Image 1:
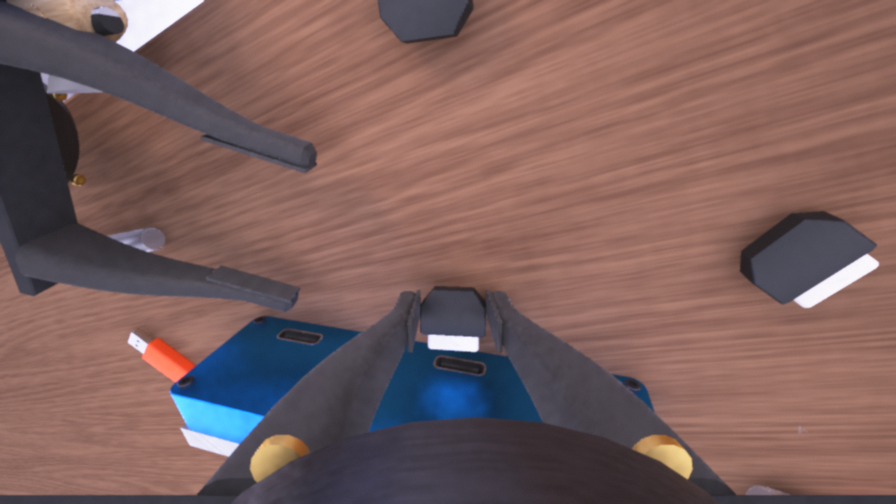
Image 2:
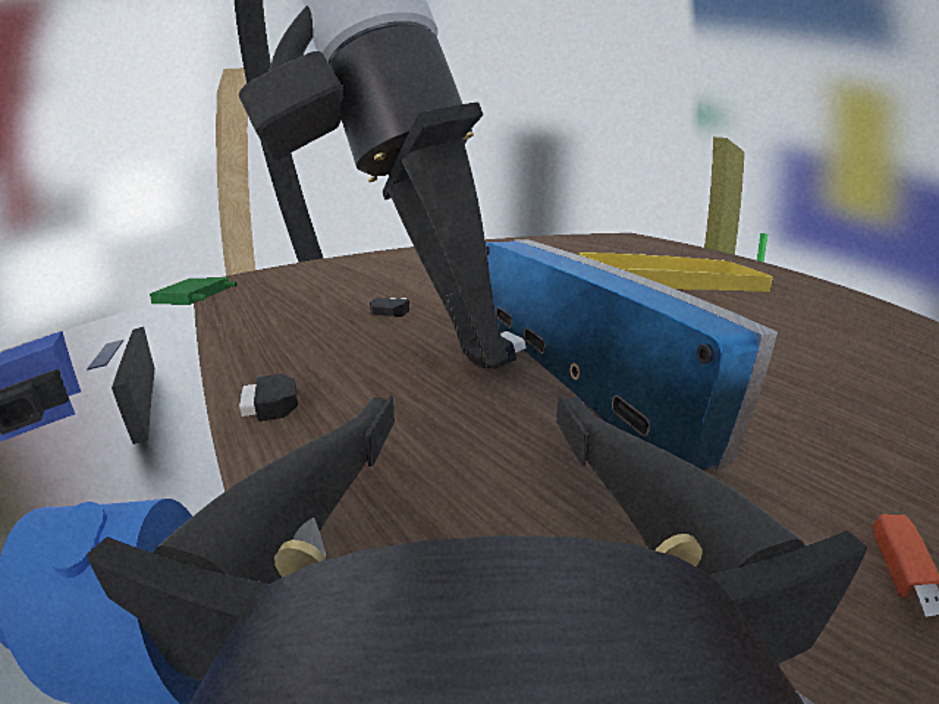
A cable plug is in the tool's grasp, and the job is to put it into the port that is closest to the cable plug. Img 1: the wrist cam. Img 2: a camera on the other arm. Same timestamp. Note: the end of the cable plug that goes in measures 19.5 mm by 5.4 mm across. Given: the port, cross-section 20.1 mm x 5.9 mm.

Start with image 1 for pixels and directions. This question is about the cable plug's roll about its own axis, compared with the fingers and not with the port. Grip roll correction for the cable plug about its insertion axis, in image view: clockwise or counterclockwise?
counterclockwise

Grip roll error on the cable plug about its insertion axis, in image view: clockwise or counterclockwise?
clockwise

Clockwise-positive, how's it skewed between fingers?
+7°

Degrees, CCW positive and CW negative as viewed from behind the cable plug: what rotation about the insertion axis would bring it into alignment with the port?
-7°

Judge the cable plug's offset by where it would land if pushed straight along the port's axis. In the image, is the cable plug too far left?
Yes

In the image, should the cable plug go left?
No

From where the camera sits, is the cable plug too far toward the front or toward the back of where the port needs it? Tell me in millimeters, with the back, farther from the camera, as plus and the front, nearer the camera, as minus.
-1.8 mm

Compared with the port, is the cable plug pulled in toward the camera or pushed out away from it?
Pulled in

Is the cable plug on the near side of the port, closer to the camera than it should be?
Yes

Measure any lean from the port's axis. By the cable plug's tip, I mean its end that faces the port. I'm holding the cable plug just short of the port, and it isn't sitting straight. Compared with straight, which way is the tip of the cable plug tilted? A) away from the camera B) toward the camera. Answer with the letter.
B

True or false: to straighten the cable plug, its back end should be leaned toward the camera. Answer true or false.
true
